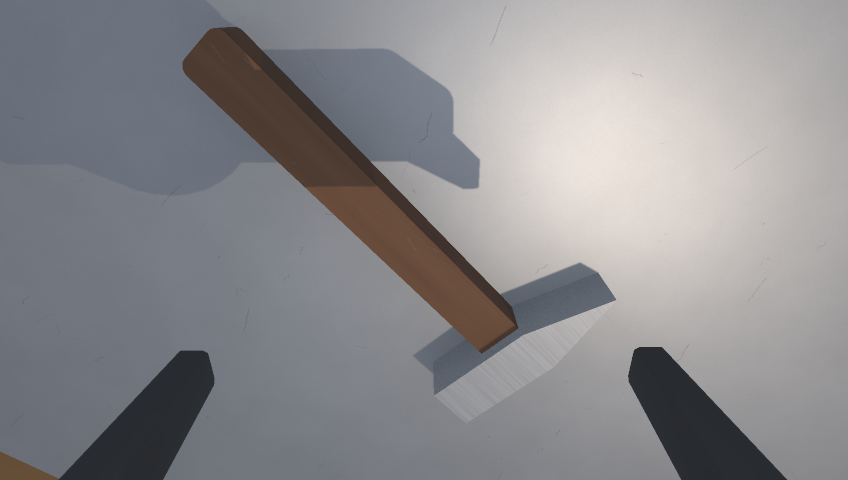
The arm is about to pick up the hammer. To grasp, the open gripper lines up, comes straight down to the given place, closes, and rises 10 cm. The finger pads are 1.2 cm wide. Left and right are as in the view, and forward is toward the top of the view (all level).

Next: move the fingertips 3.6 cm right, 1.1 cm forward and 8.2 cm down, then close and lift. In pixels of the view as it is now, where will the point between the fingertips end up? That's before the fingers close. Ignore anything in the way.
(513, 206)

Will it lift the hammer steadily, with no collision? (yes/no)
no
